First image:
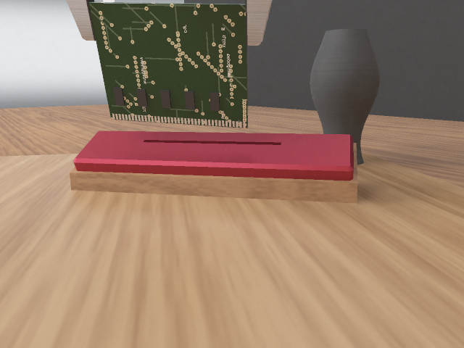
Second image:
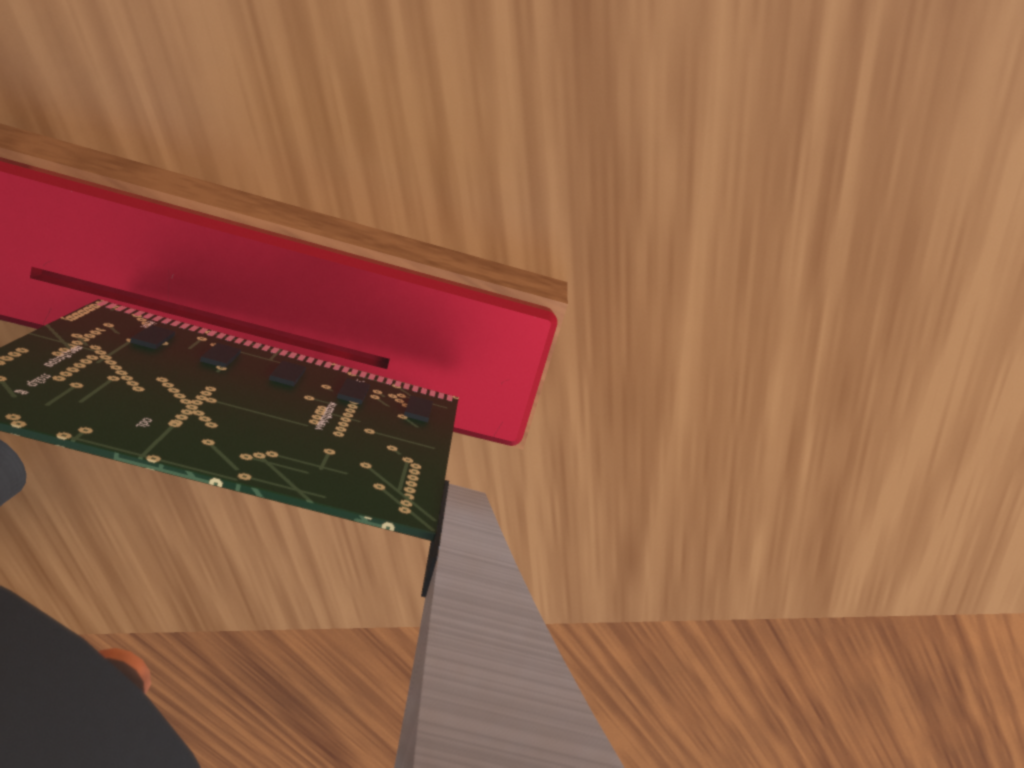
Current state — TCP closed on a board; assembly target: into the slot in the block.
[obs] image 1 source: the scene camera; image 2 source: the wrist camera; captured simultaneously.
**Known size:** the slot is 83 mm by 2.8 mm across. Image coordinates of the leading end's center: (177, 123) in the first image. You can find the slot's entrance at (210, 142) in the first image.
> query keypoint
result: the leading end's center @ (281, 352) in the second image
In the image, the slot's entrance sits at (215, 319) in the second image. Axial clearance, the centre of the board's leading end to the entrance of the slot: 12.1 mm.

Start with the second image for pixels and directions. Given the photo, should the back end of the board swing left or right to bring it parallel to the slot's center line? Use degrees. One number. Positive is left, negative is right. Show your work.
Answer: Leading end at (281, 352)
50 mm back along its center line: (209, 433)
If it were straight, that would be at (229, 421)
The difference has a component of 22.1 px left
At about 6.04 px/mm, that's 22.1 / 6.04 = 3.7 mm
Its back end leans asin(3.7 / 50) = 4° that way, so its leading end points right
Answer: -4

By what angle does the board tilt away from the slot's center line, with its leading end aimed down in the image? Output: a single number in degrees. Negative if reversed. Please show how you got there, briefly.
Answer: Leading end at (281, 352)
50 mm back along its center line: (209, 433)
If it were straight, that would be at (229, 421)
The difference has a component of 12.1 px down in the image
At about 5.62 px/mm, that's 12.1 / 5.62 = 2.2 mm
Its back end leans asin(2.2 / 50) = 3° that way, so its leading end points up in the image
Answer: -3

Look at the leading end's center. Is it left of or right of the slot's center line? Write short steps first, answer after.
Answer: Leading end at (281, 352), slot at (215, 319)
Gap along the axis ≈ 12.1 mm
Pushed straight in, it lands at (290, 340)
Its miss has a component of 73.6 px right
Scale that way ≈ 4.33 px/mm
Offset = 73.6 / 4.33 = 17.0 mm
Answer: right

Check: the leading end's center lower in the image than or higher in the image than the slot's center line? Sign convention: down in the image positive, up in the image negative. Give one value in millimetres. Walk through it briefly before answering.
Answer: Leading end at (281, 352), slot at (215, 319)
Gap along the axis ≈ 12.1 mm
Pushed straight in, it lands at (290, 340)
Its miss has a component of 22.1 px down in the image
Scale that way ≈ 4.17 px/mm
Offset = 22.1 / 4.17 = 5.3 mm
Answer: 5.3
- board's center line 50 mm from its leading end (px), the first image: (168, 35)
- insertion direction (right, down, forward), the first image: [0.10, 0.81, 0.58]
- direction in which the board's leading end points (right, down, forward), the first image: [0.03, 0.84, 0.54]
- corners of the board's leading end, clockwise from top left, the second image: (107, 301), (450, 395), (449, 401), (106, 308)
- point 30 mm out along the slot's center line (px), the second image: (178, 349)
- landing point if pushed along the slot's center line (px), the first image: (181, 141)

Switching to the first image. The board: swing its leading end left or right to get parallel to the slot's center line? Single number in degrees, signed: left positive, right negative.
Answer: -4
